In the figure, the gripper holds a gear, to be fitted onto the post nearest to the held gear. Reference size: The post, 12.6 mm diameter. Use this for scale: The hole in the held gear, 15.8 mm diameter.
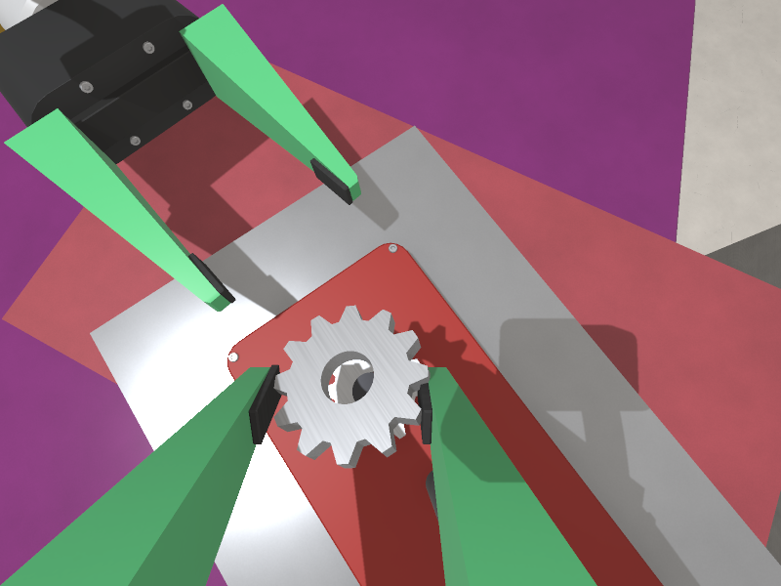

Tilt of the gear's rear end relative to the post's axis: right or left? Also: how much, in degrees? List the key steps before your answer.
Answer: Leading end at [353, 384]
10 mm back along its center line: [344, 373]
If it were straight, that would be at [350, 384]
The difference has a component of 6.8 px left
At about 3.58 px/mm, that's 6.8 / 3.58 = 1.9 mm
Its rear end leans asin(1.9 / 10) = 11° that way, so its leading end points right
=> 11 degrees left
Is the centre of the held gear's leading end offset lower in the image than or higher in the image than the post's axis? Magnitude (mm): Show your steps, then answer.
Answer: Leading end at [353, 384], post at [370, 390]
Gap along the axis ≈ 18.6 mm
Pushed straight on, it lands at [358, 384]
Its miss has a component of 6.2 px up in the image
Scale that way ≈ 2.99 px/mm
Offset = 6.2 / 2.99 = 2.1 mm
=> 2.1 mm higher
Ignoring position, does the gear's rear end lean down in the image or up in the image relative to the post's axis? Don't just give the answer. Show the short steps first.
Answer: Leading end at [353, 384]
10 mm back along its center line: [344, 373]
If it were straight, that would be at [350, 384]
The difference has a component of 11.2 px up in the image
At about 3.67 px/mm, that's 11.2 / 3.67 = 3.1 mm
Its rear end leans asin(3.1 / 10) = 18° that way, so its leading end points down in the image
=> Up
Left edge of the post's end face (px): [352, 390]
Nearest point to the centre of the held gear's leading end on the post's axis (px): [367, 391]
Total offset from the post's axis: 4.7 mm
